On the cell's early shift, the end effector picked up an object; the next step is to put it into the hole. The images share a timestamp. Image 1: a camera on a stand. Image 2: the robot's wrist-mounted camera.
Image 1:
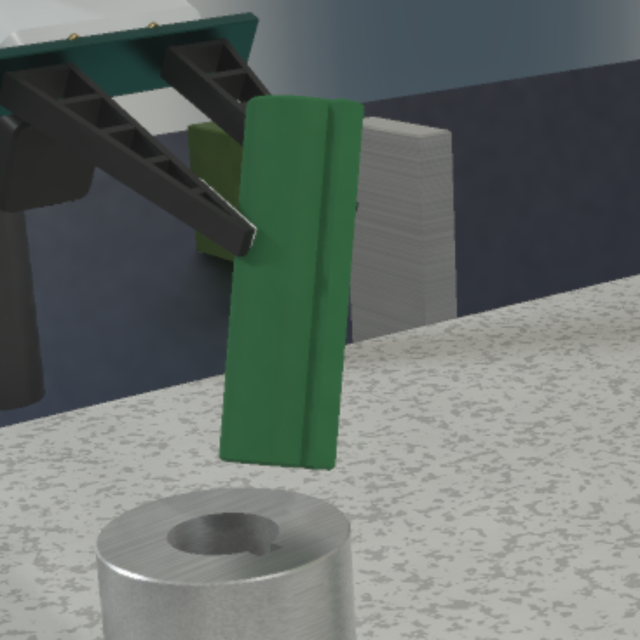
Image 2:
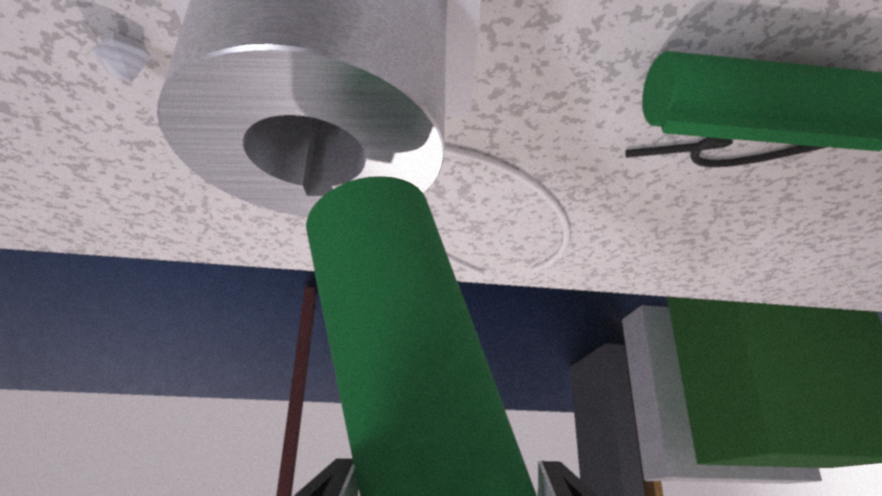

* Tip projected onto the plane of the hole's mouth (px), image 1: (277, 519)
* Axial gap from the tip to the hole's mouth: 18.6 mm
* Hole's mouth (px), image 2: (305, 154)
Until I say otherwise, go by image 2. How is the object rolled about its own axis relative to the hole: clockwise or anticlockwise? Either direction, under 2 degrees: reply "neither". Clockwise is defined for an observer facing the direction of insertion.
neither
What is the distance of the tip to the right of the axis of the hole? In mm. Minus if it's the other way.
19.8
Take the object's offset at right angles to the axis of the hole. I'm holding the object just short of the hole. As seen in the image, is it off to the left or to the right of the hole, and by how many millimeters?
To the right, 19.8 mm
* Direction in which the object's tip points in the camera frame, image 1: [-0.08, 1.00, 0.00]
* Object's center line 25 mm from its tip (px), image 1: (280, 386)
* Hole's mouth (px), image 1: (223, 533)
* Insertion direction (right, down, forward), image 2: [0.01, -0.90, 0.44]
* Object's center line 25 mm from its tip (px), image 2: (388, 287)
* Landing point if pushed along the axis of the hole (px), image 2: (372, 163)
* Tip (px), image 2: (367, 216)
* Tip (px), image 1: (273, 464)
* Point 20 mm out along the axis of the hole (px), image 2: (296, 212)
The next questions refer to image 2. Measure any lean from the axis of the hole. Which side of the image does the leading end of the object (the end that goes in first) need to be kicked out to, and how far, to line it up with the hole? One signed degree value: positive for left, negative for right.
-15.3°
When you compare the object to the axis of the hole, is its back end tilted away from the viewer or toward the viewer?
Toward
